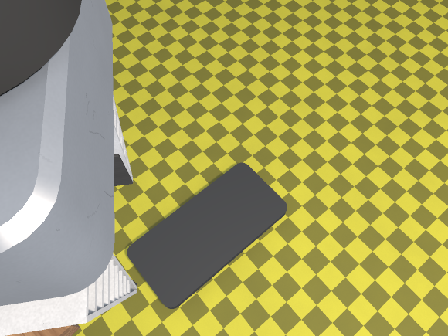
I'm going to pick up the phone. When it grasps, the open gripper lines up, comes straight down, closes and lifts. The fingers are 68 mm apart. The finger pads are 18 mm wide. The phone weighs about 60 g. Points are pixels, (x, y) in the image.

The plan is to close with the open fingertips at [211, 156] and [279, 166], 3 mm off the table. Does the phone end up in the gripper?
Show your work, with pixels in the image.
Way in: clear.
The fingers overlap it by 5 mm from their tips.
They meet a corner or a slope.
That's too steep for friction to hold.
Answer: No
